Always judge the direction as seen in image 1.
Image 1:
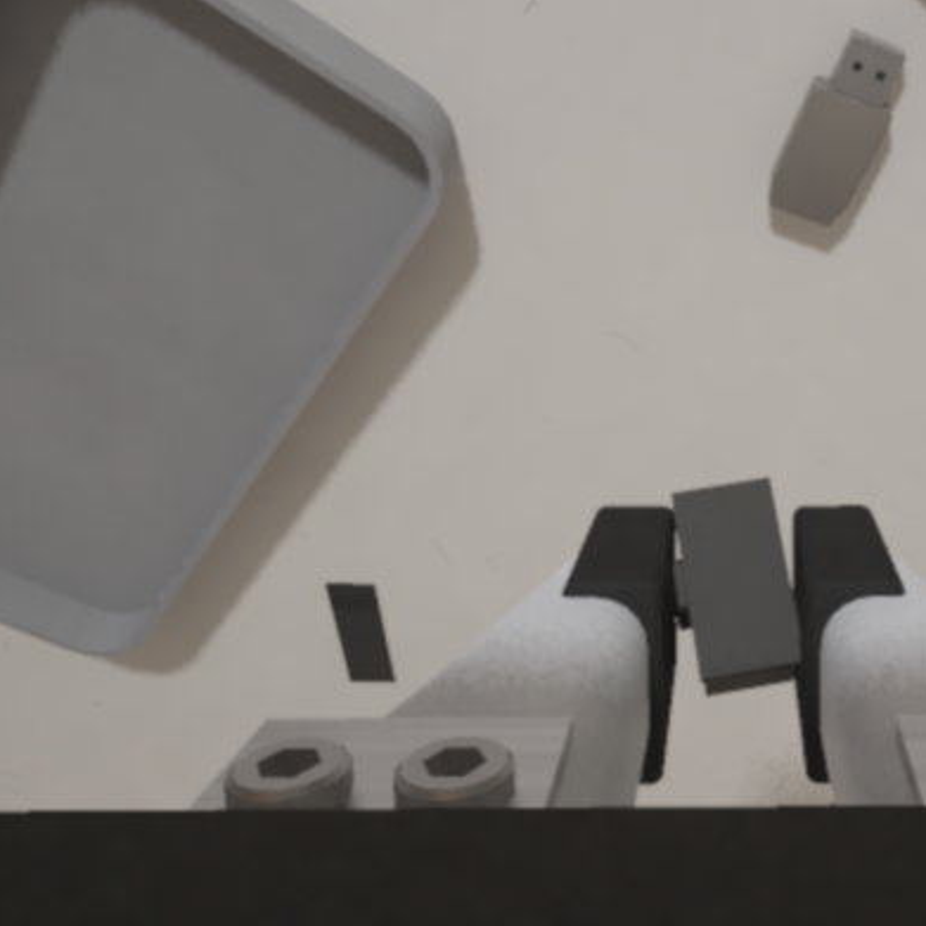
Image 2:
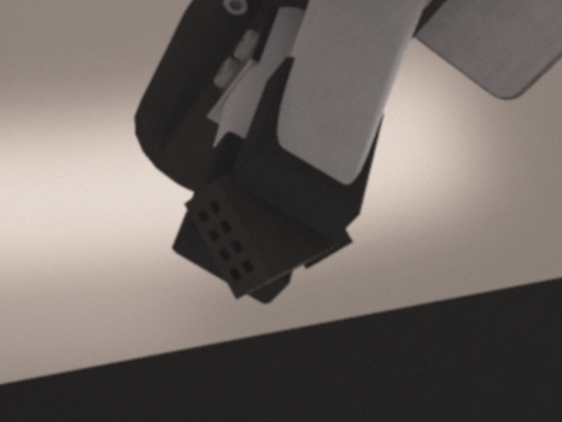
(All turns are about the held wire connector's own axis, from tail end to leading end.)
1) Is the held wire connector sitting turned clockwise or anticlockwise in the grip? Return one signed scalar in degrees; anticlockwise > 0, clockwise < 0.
+10
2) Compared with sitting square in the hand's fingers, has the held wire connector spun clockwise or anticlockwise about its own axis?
Anticlockwise
